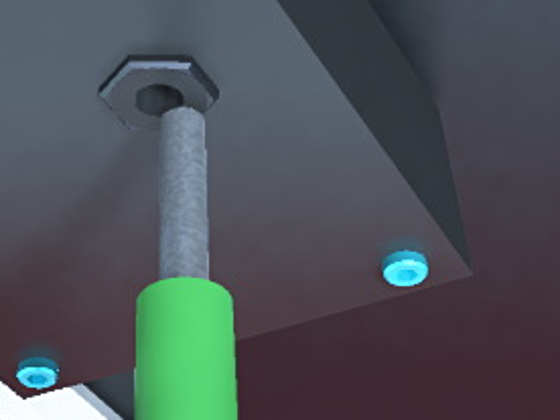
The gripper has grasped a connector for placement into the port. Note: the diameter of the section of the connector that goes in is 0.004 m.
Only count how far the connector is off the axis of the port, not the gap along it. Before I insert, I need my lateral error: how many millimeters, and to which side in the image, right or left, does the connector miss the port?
2.1 mm, right
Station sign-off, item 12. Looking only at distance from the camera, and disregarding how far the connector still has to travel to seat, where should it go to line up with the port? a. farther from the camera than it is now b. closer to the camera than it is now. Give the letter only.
b
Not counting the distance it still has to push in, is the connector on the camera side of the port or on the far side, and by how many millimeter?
On the far side, 2.1 mm.
